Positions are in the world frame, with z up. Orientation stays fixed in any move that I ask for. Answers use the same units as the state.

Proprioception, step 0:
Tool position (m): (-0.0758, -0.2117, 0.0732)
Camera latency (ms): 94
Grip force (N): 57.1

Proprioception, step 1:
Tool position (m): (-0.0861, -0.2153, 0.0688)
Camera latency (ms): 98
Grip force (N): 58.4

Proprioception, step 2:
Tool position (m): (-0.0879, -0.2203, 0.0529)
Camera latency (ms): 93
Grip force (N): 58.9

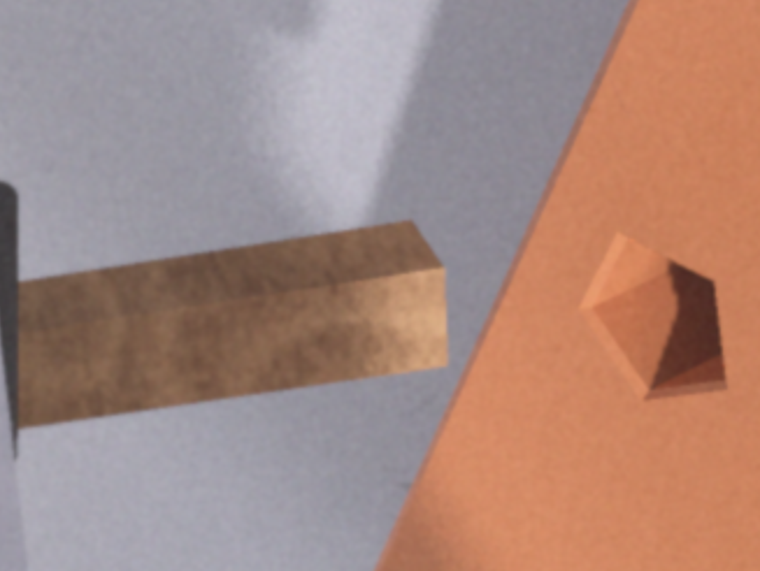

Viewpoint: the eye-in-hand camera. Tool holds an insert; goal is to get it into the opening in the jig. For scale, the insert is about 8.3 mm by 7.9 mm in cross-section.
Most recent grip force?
58.9 N

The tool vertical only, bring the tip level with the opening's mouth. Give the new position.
(-0.0879, -0.2203, 0.0432)

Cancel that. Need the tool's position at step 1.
(-0.0861, -0.2153, 0.0688)

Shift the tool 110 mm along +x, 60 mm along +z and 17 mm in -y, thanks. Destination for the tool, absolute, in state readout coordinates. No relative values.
(0.0221, -0.2373, 0.1129)
